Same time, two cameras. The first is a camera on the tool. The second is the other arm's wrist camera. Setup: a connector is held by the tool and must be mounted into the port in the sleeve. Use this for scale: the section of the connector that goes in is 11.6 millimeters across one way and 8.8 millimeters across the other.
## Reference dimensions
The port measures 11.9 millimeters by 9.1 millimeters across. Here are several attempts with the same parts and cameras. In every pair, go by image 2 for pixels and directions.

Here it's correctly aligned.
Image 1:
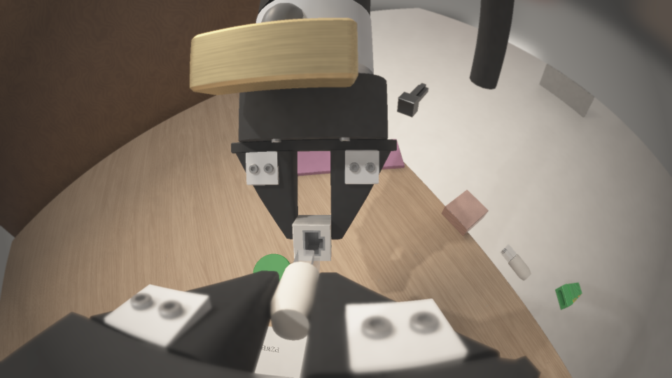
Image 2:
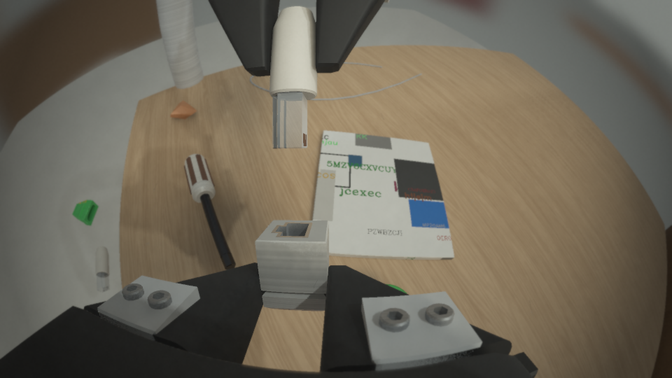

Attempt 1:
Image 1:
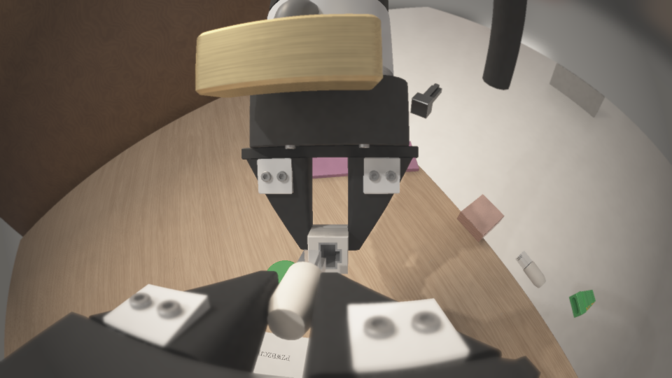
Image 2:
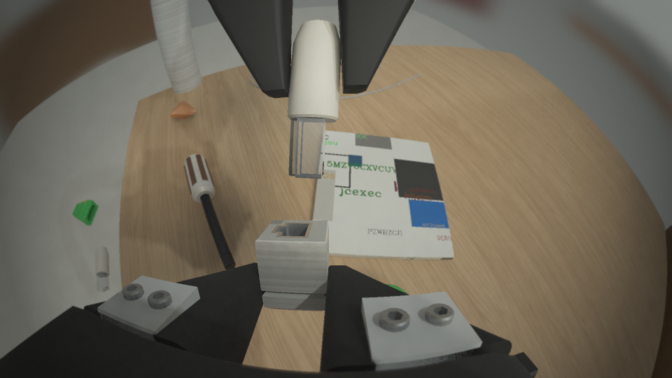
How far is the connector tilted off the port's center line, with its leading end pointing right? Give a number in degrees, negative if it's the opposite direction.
-3

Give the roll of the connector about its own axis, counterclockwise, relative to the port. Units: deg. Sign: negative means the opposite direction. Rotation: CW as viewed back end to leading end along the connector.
0

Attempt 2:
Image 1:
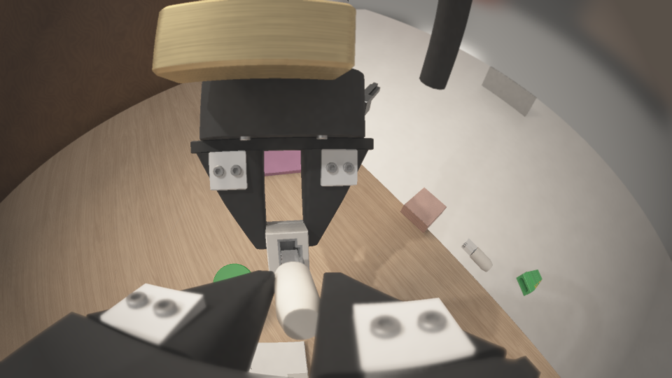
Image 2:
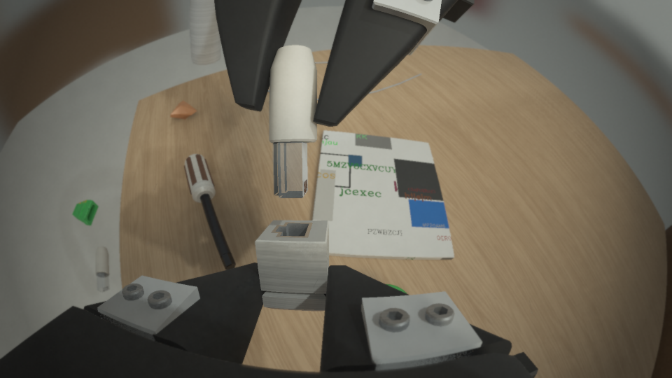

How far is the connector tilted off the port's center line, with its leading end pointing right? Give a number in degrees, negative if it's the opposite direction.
0

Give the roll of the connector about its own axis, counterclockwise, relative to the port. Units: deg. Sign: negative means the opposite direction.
0

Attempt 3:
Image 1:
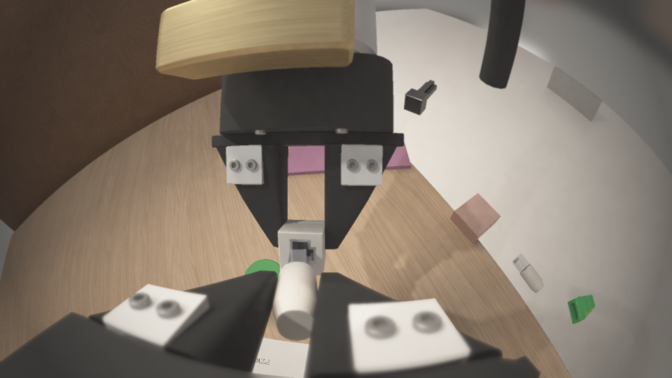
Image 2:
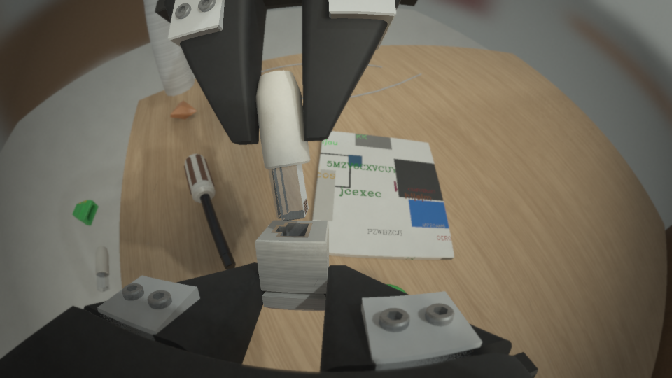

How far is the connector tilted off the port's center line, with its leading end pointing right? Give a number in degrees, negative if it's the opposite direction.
8

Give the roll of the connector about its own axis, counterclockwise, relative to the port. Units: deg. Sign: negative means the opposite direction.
1

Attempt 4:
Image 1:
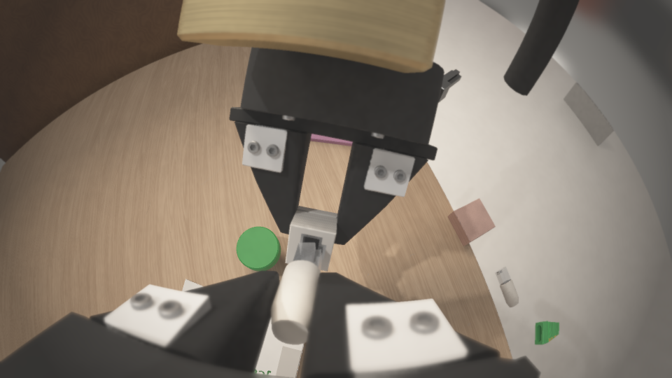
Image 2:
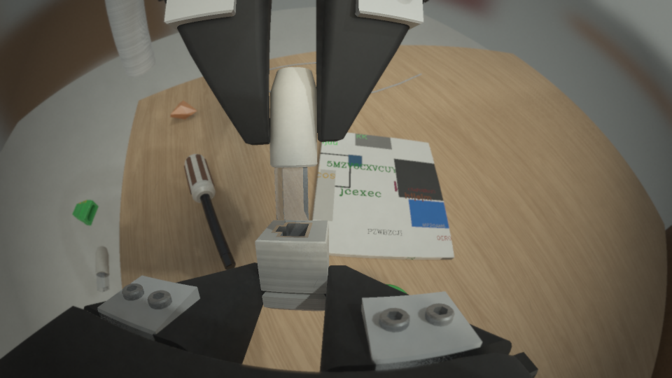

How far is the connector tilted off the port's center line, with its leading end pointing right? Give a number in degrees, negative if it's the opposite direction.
0

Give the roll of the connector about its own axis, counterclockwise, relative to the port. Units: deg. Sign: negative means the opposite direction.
14
